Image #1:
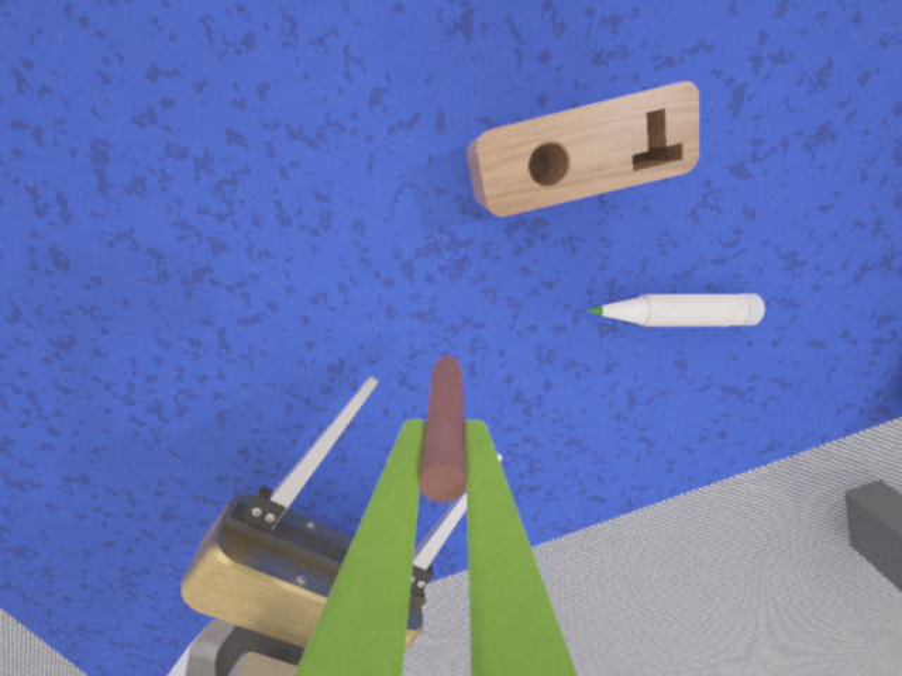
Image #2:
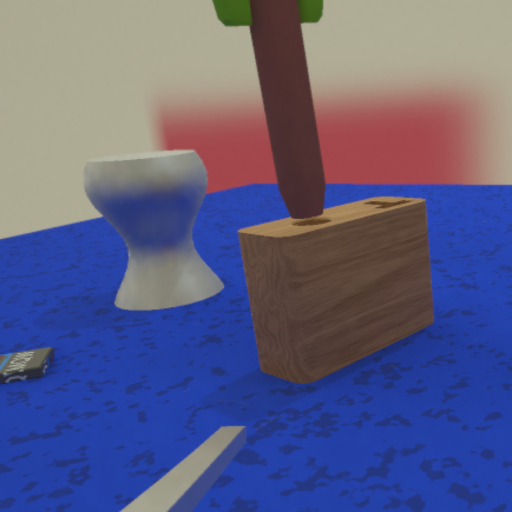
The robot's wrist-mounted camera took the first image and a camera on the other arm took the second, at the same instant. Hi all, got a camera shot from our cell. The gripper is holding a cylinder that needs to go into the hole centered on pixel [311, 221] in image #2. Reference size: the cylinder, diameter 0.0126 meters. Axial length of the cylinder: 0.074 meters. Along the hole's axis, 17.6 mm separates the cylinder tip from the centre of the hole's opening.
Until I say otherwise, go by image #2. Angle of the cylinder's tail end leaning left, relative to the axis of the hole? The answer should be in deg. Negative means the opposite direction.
2

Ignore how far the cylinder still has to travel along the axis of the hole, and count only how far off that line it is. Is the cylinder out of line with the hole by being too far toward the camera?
Yes

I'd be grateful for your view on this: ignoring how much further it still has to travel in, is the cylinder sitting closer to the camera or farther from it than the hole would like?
closer
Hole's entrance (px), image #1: (549, 164)
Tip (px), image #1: (447, 364)
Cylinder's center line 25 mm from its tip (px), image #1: (446, 393)
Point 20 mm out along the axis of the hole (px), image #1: (563, 164)
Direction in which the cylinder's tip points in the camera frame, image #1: [0.00, -0.38, 0.93]
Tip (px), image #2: (307, 215)
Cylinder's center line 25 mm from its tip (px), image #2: (291, 121)
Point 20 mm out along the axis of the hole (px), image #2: (305, 172)
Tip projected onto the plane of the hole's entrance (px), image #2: (315, 276)
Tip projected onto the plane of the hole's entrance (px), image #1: (446, 348)
